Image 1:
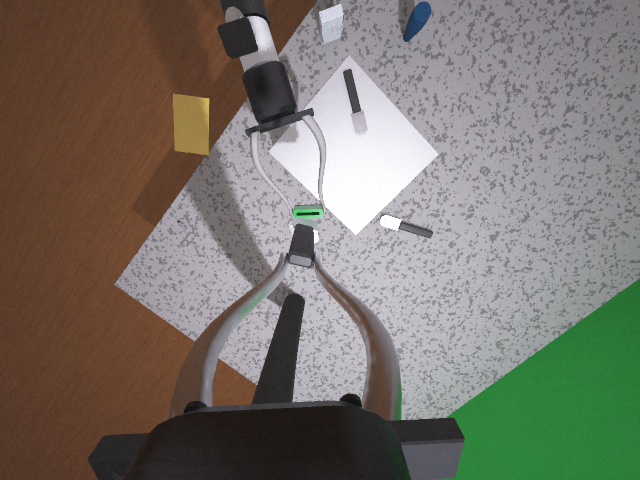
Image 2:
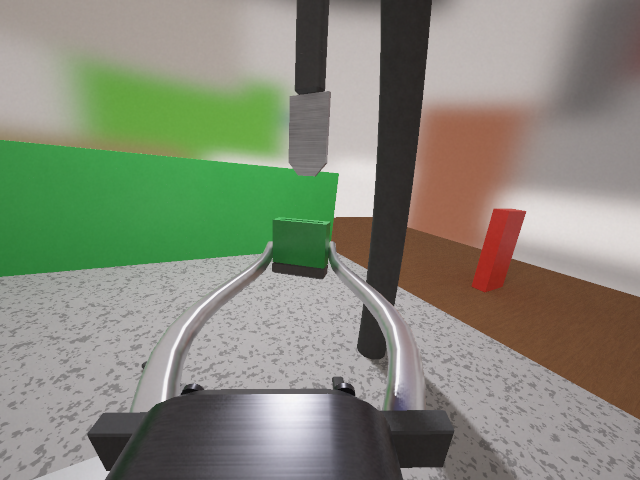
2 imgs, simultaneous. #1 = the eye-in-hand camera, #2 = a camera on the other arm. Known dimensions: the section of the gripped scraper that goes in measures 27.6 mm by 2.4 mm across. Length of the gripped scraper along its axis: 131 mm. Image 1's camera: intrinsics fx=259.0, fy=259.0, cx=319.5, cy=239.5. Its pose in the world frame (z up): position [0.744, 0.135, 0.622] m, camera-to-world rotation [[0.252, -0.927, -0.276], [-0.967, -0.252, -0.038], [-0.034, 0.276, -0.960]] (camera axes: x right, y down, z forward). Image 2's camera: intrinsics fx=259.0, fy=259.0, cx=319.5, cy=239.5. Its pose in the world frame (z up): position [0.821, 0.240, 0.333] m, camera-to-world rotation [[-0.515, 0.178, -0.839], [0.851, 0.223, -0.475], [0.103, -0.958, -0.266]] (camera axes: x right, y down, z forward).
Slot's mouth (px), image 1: (307, 213)
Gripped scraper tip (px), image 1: (305, 218)
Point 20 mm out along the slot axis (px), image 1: (307, 217)
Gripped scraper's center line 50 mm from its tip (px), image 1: (304, 229)
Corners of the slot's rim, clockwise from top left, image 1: (296, 212), (319, 212), (319, 214), (296, 215)
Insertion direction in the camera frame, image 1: [-0.03, -0.29, 0.96]
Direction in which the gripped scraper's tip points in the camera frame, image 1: [-0.03, -0.29, 0.96]
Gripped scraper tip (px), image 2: (306, 175)
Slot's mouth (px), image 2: (301, 220)
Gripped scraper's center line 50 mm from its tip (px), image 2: (309, 89)
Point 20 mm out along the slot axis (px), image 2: (302, 190)
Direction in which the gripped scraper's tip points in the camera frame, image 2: [-0.05, 0.97, 0.23]
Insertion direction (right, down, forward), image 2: [-0.05, 0.97, 0.23]
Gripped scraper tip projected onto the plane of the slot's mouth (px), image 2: (305, 220)
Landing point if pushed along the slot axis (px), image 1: (306, 214)
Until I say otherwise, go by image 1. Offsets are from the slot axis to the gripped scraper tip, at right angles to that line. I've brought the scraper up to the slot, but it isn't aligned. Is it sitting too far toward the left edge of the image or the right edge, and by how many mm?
The left edge, 2.4 mm
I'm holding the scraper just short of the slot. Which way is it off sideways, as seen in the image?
Left.
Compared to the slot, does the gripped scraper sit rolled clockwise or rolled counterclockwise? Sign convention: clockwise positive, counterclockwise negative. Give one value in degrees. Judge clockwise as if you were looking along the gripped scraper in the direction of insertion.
16
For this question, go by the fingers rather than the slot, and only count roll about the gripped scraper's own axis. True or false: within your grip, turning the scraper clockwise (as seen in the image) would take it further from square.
True
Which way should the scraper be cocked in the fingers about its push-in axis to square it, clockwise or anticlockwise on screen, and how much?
anticlockwise, 16°
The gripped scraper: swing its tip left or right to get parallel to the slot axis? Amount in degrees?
0°
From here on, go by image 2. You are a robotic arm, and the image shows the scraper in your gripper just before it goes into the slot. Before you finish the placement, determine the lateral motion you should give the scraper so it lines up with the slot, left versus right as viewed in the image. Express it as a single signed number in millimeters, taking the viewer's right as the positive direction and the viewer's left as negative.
-2.3 mm
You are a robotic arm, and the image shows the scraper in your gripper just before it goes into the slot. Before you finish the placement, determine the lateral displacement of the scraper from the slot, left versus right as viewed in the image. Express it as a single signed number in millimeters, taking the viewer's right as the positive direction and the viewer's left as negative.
+2.3 mm
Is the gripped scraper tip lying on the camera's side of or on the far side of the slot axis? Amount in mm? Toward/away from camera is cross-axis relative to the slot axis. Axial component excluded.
Camera's side, 0.6 mm
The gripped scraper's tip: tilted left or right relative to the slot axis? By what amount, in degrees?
0°
